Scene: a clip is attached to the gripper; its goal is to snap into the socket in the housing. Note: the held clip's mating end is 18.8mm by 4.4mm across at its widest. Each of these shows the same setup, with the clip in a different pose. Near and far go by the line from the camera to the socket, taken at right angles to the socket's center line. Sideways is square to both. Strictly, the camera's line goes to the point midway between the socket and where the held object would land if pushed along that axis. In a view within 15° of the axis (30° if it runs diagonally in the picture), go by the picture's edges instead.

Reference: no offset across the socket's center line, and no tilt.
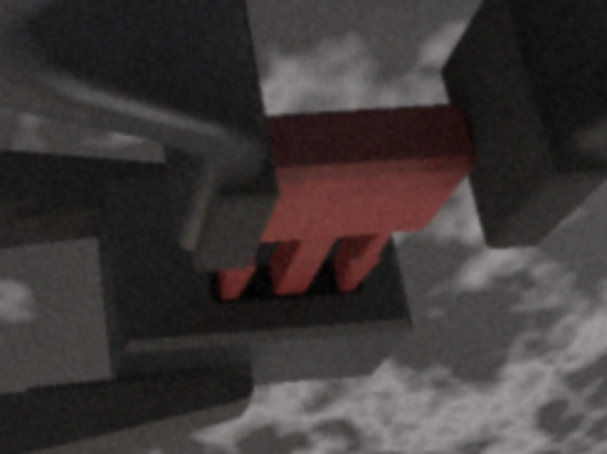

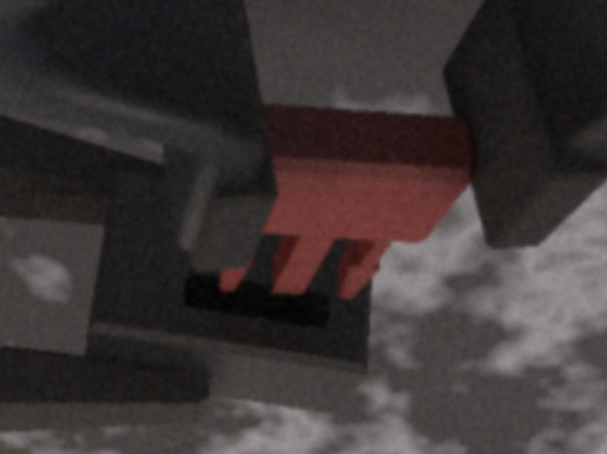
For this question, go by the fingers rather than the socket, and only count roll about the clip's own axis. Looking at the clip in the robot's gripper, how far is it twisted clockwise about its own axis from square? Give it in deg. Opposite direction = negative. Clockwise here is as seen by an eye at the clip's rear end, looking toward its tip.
9
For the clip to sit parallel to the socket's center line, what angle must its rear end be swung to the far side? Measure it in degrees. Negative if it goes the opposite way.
0
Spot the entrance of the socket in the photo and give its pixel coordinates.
(256, 300)

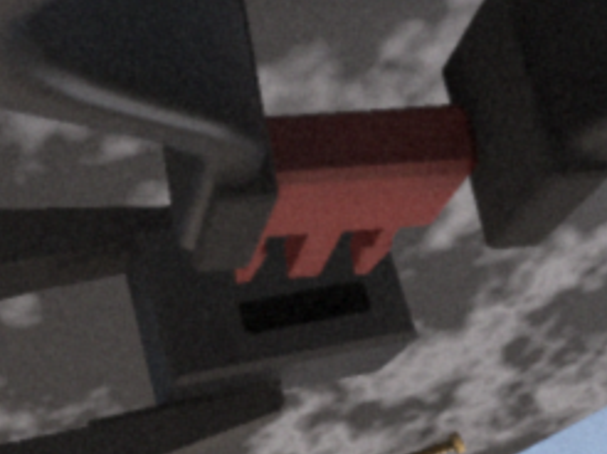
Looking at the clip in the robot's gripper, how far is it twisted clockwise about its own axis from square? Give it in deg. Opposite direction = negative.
2
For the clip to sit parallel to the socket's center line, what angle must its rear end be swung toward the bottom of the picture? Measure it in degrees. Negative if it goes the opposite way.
-1
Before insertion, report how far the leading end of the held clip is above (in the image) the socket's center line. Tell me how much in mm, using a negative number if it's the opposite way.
-0.7
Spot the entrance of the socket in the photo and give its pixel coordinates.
(305, 306)

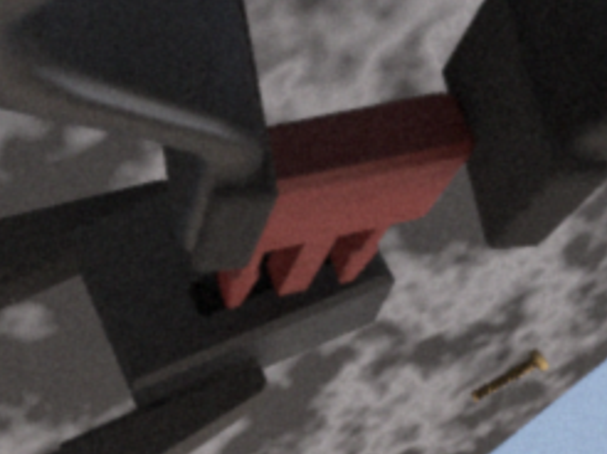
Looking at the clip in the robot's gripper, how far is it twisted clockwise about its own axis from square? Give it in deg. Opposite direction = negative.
-8
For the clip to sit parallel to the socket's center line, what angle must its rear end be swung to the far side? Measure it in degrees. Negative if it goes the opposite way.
-6
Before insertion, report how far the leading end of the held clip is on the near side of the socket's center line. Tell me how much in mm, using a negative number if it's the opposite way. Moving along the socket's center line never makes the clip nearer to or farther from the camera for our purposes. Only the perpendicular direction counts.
1.4
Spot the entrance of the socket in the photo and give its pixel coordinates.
(261, 273)

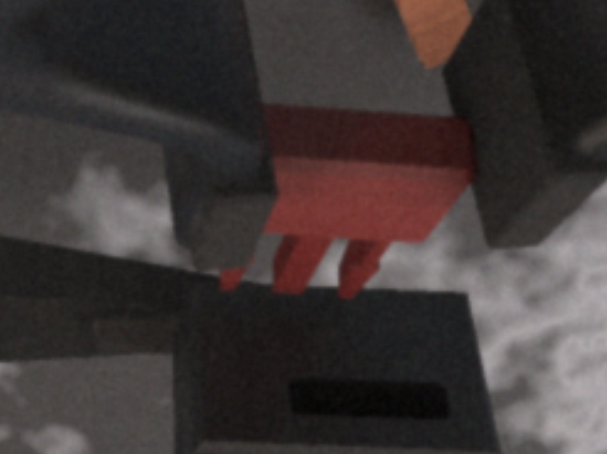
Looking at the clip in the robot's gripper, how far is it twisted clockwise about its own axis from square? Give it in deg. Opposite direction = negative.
9
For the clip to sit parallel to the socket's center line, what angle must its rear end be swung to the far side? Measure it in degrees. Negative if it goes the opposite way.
11
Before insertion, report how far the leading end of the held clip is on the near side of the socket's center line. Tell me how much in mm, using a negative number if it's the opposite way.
-8.8
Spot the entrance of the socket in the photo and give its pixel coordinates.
(369, 398)

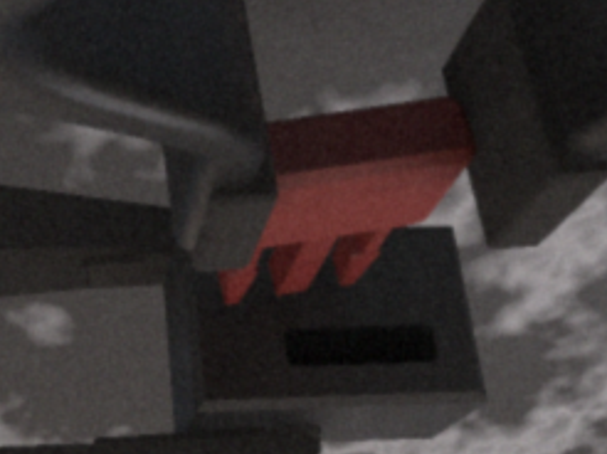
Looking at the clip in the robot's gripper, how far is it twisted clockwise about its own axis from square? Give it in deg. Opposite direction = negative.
-5
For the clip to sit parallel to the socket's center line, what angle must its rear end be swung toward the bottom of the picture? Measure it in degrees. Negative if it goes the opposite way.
0
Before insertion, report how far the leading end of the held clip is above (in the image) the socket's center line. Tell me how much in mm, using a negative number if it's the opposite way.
7.7
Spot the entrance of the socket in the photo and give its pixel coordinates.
(361, 345)

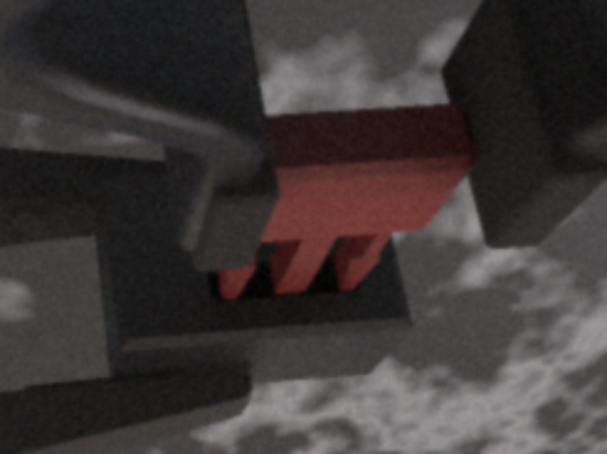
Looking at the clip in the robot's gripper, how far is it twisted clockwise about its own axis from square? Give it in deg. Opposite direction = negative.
0
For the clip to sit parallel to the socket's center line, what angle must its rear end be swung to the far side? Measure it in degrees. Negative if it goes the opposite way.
0
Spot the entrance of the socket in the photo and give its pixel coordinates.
(283, 277)

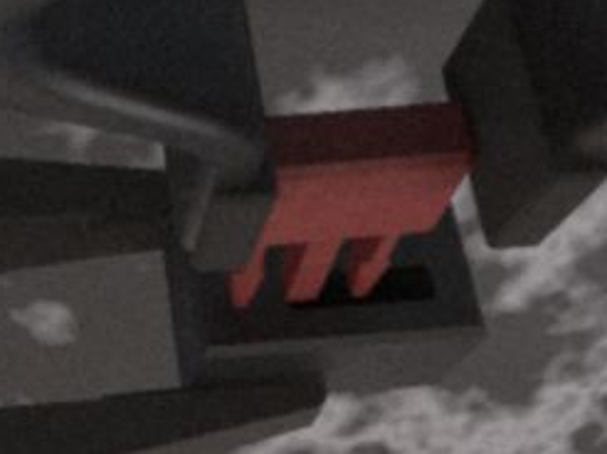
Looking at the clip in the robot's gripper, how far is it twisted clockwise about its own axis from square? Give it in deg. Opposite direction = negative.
0
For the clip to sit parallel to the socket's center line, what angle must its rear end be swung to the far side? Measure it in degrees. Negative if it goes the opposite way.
1
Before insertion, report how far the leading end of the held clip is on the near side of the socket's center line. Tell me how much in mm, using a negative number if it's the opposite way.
5.3
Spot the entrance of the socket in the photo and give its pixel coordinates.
(359, 287)
